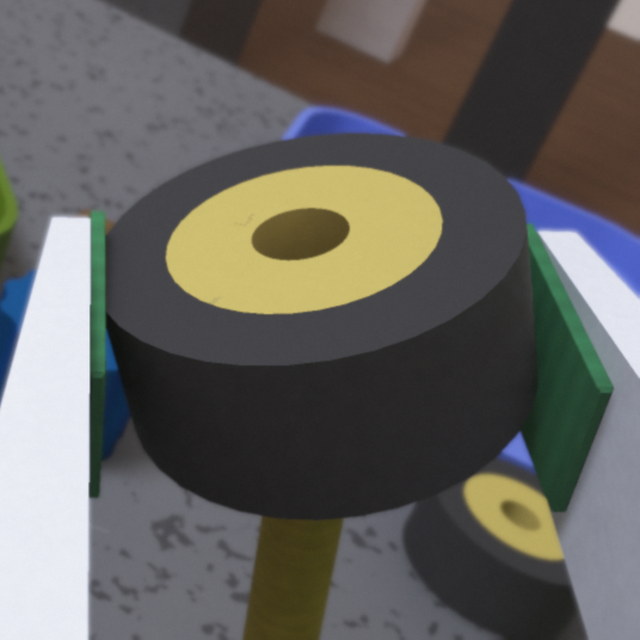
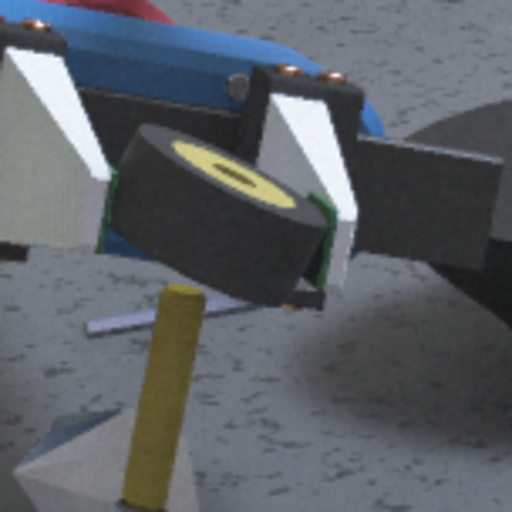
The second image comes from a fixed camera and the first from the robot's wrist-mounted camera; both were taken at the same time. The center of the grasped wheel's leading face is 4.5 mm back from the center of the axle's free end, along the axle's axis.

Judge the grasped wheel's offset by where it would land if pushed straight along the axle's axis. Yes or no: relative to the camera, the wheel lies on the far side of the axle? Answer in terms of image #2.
Yes
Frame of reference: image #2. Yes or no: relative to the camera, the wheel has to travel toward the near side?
Yes
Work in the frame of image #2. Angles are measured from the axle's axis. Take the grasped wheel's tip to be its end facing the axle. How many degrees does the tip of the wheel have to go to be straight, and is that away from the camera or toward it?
2°, away from the camera
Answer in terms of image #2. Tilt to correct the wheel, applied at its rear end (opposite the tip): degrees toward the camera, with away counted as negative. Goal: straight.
2°
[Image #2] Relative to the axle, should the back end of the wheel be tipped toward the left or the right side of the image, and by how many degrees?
Toward the left side, 16 degrees
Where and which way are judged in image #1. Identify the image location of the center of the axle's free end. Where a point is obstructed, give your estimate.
(321, 409)
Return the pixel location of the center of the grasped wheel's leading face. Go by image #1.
(327, 383)
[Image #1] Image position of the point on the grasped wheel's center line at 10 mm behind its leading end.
(309, 284)
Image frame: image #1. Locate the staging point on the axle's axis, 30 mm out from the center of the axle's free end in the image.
(378, 91)
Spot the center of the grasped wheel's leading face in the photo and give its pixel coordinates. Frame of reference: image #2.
(191, 258)
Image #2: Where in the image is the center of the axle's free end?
(184, 289)
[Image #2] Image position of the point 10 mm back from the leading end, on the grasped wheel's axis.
(220, 202)
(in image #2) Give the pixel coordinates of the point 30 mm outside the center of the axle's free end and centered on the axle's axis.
(221, 102)
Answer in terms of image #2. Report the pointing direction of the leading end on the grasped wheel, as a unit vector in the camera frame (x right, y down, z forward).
[-0.46, 0.86, 0.21]
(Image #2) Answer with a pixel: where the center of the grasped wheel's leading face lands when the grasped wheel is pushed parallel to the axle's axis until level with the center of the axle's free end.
(185, 286)
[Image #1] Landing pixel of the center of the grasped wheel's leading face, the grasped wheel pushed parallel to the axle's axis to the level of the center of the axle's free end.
(319, 425)
